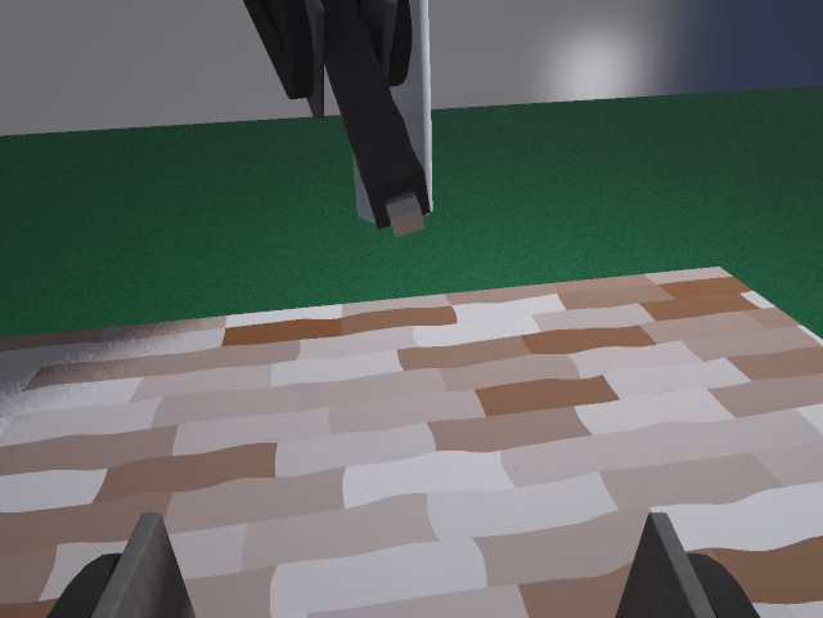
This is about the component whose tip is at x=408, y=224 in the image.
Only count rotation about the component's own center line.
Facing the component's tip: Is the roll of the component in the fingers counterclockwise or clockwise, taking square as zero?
counterclockwise

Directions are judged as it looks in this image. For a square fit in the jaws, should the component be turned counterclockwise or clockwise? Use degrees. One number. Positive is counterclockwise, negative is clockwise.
-15

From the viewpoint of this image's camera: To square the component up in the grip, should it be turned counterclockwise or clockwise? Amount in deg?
15 degrees clockwise
